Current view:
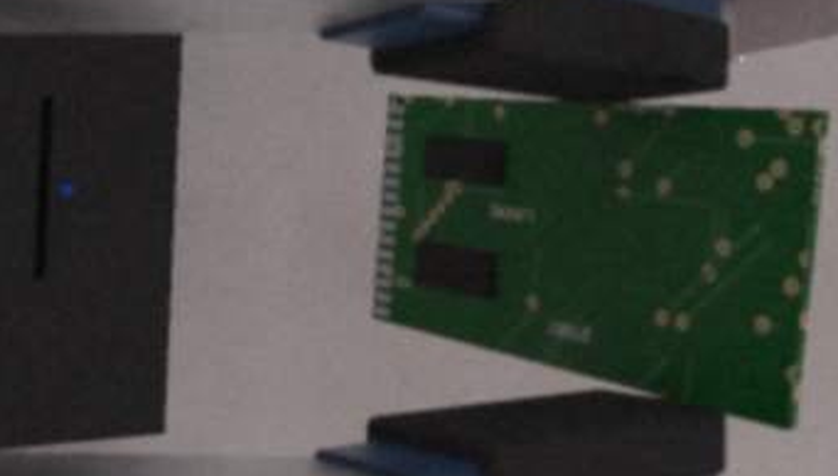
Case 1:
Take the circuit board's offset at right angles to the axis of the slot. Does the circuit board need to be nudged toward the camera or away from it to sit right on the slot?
Toward it
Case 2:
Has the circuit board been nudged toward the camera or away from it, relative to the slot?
Away from it
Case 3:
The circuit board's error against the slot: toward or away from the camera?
Away
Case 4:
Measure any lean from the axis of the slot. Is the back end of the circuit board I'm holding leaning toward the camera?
No.
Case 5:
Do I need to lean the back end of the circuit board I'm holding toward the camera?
Yes.
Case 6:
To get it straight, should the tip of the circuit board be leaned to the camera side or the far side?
Lean it 2.5° to the far side.
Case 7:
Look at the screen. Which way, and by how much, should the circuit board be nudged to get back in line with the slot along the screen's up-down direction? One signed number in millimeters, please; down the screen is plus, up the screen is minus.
-3.4 mm
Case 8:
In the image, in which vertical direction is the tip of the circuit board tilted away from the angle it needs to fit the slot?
Up
